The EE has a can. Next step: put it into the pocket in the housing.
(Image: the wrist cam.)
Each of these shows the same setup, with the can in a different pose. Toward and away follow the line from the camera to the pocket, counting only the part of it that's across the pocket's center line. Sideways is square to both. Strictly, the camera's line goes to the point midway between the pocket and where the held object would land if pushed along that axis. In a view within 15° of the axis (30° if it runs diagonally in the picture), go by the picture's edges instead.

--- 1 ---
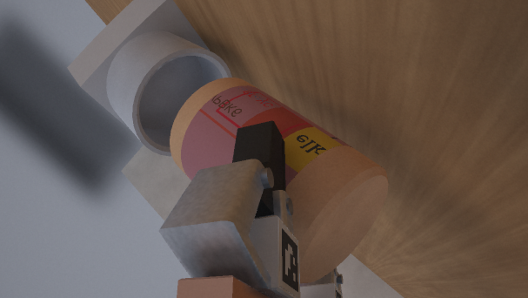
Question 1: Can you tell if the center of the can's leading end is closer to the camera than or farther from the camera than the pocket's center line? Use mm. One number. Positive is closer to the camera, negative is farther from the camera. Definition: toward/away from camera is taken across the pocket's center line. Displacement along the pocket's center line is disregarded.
-0.1

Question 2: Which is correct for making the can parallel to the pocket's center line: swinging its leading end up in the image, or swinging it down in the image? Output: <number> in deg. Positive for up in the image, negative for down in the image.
-1

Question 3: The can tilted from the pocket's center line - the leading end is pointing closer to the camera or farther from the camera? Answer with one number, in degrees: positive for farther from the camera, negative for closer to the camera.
-3
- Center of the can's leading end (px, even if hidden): (215, 126)
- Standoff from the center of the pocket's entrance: 26.8 mm

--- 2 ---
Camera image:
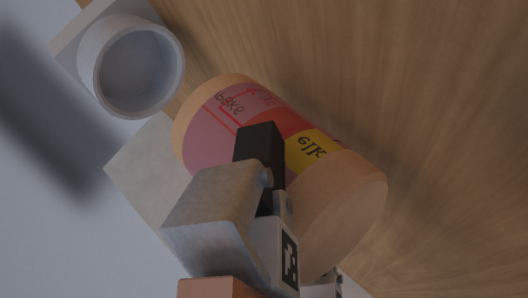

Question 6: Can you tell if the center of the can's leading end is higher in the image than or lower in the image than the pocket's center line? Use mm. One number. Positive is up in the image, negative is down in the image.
-5.0

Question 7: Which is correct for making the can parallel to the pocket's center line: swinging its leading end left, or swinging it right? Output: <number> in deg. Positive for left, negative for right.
1

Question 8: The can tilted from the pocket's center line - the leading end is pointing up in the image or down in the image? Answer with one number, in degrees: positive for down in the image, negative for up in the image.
-5
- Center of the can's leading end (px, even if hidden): (217, 121)
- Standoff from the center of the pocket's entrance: 67.4 mm

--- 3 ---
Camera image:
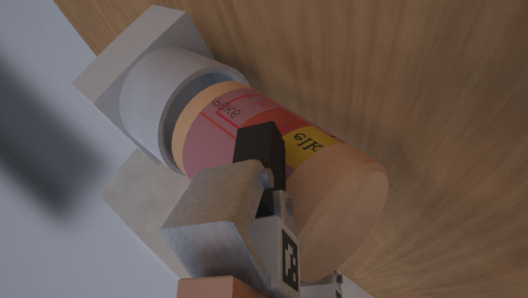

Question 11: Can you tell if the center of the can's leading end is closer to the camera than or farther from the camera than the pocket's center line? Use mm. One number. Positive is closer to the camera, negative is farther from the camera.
5.7

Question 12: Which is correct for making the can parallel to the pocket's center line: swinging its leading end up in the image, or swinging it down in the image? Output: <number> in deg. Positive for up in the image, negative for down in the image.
-4

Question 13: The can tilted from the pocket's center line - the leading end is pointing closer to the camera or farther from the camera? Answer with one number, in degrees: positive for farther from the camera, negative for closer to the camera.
3
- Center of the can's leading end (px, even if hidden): (217, 130)
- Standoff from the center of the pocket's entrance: 12.6 mm

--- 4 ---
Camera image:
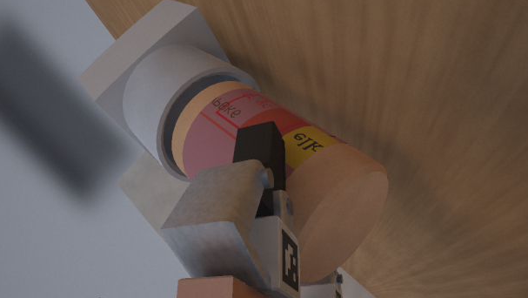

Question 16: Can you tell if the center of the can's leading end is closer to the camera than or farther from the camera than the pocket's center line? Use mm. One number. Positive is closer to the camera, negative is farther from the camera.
0.0

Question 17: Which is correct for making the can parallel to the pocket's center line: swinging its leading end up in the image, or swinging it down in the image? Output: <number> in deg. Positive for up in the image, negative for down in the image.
0

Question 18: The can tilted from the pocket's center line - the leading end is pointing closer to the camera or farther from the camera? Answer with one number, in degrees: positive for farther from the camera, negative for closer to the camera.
0
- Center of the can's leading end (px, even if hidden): (217, 130)
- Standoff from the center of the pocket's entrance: 2.9 mm

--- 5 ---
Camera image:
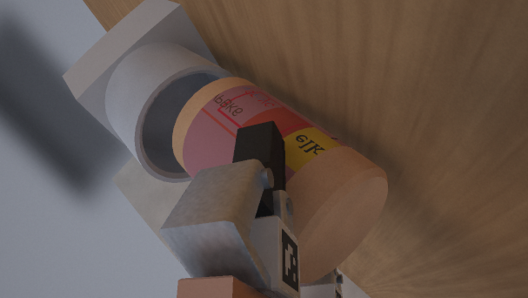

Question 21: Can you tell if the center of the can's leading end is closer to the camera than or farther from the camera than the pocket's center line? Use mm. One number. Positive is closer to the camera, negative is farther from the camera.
-5.7

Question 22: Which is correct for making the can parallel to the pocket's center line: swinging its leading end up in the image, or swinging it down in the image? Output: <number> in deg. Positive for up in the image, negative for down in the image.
-2

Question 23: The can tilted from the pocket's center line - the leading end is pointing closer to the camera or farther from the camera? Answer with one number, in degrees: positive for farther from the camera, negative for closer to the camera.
-1
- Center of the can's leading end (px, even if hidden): (218, 125)
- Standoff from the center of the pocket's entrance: 5.5 mm
